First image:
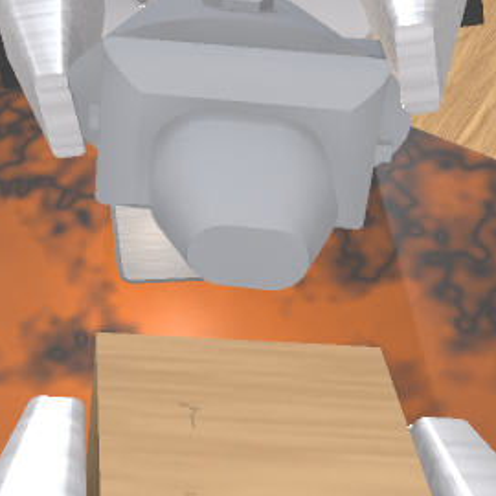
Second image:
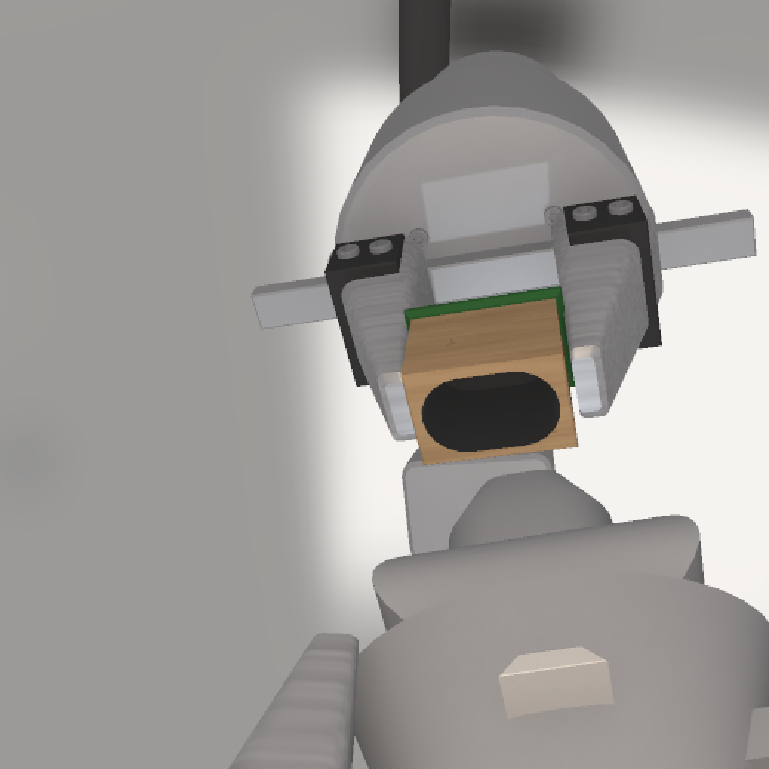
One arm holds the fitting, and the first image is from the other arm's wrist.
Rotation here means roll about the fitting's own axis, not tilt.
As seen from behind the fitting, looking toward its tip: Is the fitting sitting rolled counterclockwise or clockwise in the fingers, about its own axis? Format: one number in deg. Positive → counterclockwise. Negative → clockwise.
14
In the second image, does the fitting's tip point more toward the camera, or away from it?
Away
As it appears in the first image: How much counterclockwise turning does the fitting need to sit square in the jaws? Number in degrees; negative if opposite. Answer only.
14
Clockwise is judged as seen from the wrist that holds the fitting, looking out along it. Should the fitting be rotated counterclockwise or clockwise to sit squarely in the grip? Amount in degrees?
Clockwise, 14 deg
